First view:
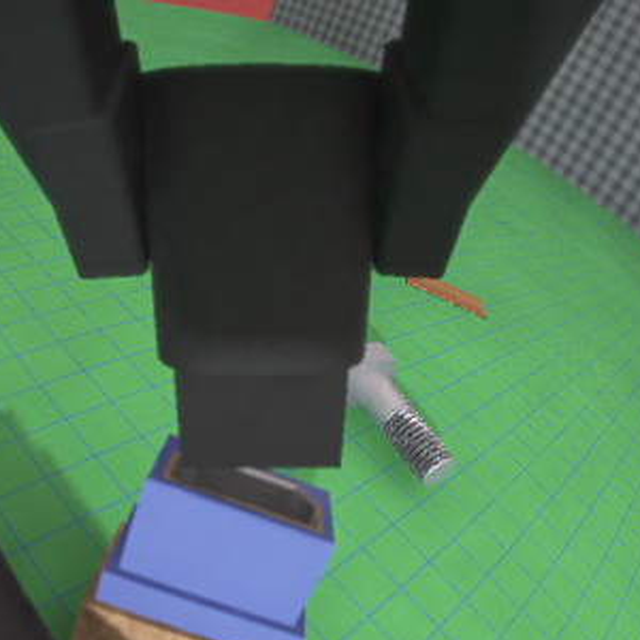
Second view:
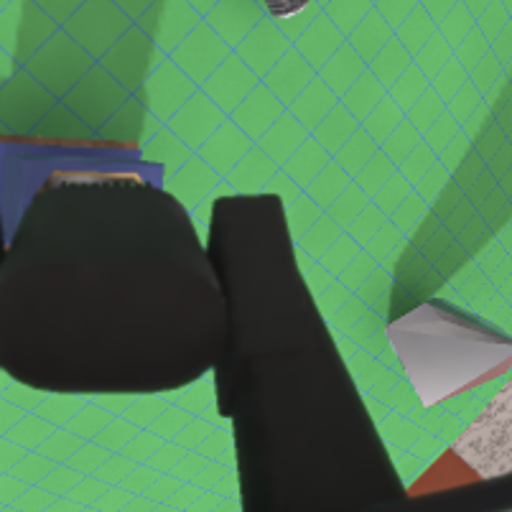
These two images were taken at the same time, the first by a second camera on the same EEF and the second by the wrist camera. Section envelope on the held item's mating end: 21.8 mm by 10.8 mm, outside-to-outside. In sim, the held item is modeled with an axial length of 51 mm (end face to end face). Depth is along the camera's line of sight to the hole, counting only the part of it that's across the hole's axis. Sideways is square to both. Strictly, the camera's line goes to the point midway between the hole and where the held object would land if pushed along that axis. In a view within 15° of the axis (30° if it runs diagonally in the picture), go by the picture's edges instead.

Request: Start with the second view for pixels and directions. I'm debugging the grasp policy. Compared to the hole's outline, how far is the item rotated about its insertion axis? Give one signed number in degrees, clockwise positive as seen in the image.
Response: -5°
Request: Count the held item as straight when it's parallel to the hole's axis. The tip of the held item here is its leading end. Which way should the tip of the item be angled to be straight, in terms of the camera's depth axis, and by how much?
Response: Toward the camera, 17°
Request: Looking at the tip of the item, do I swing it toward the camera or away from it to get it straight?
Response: Toward
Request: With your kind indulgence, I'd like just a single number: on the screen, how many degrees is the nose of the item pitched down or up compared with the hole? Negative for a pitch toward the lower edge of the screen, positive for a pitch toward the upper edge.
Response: +15°
